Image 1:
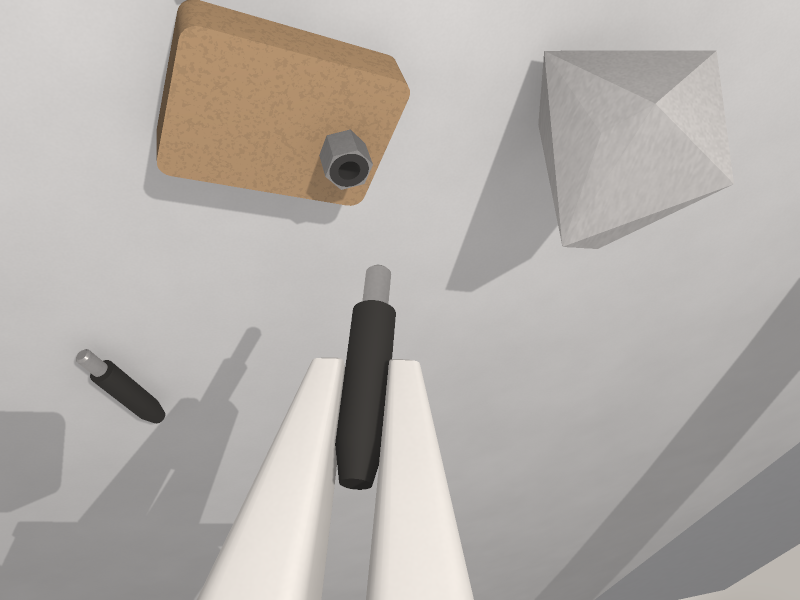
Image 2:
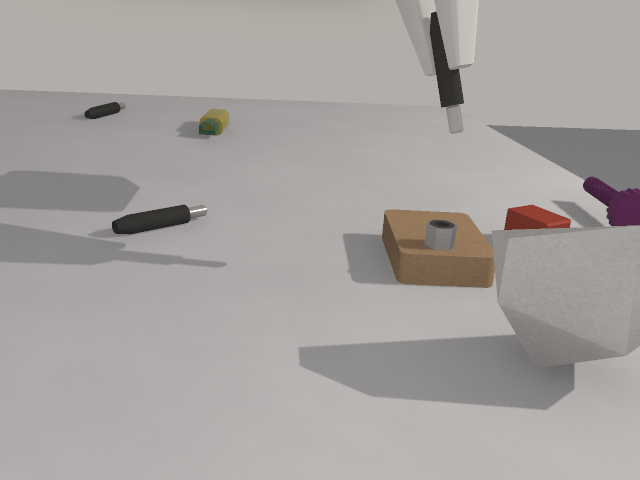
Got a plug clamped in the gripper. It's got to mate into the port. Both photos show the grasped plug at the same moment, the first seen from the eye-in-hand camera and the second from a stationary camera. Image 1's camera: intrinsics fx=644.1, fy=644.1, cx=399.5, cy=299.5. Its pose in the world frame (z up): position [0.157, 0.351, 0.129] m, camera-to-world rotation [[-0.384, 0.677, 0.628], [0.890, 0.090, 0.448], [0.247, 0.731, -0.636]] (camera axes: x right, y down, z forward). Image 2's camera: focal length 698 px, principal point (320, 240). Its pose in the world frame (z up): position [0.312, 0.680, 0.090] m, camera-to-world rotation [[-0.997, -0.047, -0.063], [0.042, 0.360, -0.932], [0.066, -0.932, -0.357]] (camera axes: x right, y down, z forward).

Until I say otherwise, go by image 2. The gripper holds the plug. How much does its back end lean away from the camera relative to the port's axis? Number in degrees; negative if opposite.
10.5
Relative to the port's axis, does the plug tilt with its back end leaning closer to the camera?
no
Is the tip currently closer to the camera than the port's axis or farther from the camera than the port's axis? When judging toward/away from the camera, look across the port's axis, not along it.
farther
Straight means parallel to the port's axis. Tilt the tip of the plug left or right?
Left
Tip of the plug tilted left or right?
Right
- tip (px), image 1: (378, 270)
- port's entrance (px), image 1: (349, 170)
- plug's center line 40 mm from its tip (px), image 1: (359, 445)
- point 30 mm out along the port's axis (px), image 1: (375, 250)
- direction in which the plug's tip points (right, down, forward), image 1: [0.07, -0.82, 0.56]
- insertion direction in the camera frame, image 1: [-0.25, -0.73, 0.64]
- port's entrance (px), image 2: (442, 224)
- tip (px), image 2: (456, 133)
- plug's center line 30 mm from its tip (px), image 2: (445, 56)
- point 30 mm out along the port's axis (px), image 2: (451, 153)
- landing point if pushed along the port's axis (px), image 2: (444, 223)
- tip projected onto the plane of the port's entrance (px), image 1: (345, 165)
